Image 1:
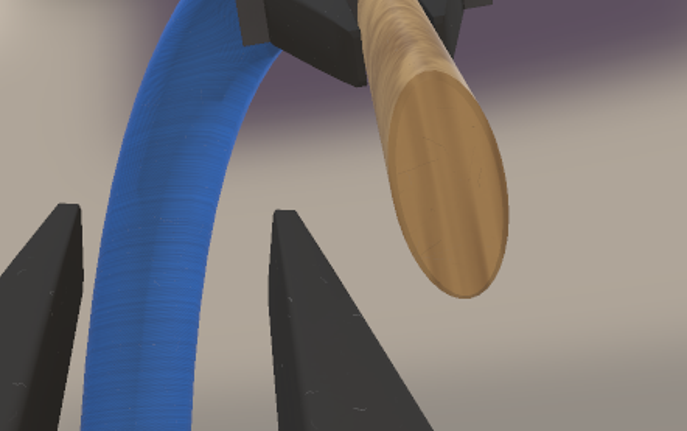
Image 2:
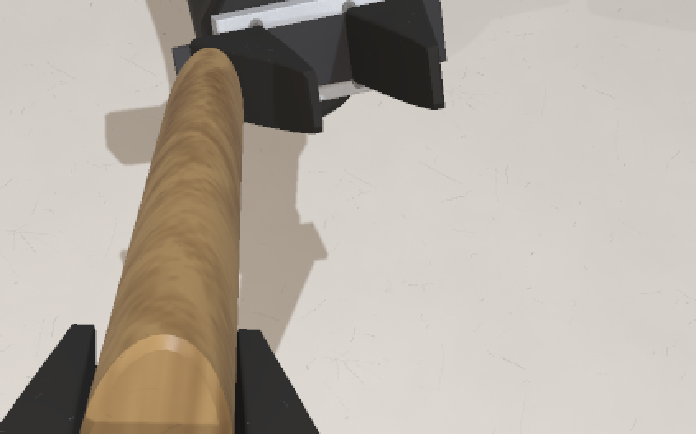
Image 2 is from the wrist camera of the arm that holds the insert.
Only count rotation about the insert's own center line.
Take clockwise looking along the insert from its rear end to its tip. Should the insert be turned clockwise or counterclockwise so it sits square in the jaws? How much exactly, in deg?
5° counterclockwise
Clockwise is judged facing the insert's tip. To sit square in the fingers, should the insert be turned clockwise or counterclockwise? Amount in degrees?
5° clockwise
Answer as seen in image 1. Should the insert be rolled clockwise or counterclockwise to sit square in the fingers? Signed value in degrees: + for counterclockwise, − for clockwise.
-5
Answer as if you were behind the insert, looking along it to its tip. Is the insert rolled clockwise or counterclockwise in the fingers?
Clockwise
